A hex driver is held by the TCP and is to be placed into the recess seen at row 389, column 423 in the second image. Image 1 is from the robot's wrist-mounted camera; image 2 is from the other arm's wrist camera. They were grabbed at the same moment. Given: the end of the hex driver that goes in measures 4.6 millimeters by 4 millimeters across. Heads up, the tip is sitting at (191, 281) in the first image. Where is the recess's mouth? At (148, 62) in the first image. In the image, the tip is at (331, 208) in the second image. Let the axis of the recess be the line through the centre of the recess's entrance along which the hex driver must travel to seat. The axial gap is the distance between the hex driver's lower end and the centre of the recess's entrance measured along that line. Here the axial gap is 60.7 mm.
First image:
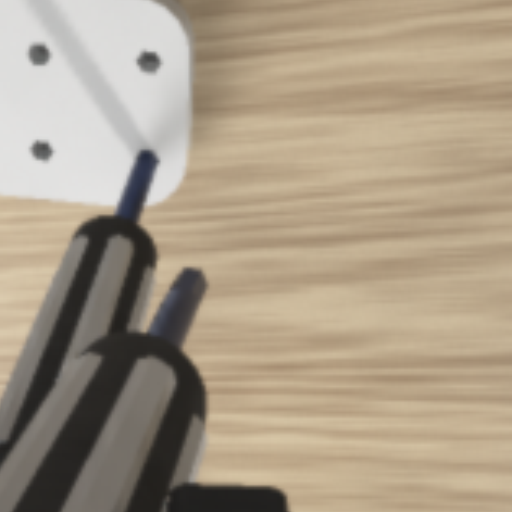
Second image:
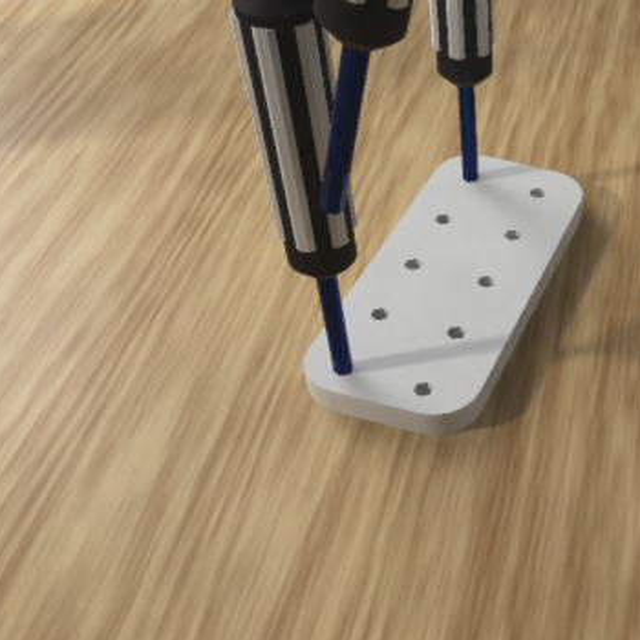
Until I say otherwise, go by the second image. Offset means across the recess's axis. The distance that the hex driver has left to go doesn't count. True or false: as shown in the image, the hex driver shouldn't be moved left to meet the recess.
True

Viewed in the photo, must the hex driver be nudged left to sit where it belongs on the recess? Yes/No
No

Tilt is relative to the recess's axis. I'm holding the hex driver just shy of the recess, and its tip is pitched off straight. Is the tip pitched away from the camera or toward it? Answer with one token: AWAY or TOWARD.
AWAY

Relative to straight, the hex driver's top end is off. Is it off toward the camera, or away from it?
toward

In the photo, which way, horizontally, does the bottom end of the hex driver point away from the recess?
Left

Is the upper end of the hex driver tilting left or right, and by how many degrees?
Right, 14 degrees

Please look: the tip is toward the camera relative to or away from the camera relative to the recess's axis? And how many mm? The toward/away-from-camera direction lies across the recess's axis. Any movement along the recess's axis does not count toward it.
10.6 mm toward

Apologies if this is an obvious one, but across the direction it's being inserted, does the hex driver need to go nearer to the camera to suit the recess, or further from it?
further

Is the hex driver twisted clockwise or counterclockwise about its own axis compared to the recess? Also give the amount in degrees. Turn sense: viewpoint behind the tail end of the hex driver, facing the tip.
Hard to tell from this view: probably between 17° clockwise and 14° counterclockwise. I'd look again from closer, or from another side.

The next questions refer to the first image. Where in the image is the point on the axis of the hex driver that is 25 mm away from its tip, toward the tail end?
(160, 347)

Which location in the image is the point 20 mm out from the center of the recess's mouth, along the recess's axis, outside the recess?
(129, 106)

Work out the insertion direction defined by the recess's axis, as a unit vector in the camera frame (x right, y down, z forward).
[0.24, -0.42, 0.88]

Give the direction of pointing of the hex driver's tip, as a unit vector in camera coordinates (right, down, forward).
[0.26, -0.17, 0.95]

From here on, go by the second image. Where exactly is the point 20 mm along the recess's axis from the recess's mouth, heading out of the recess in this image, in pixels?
(416, 325)

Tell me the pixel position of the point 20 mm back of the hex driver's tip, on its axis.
(345, 119)

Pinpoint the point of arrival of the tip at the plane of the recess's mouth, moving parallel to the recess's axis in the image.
(369, 429)

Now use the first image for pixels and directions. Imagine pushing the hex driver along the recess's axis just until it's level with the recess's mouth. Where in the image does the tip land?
(233, 101)

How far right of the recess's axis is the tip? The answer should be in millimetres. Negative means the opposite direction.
16.8

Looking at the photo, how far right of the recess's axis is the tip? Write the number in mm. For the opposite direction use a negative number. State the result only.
16.8
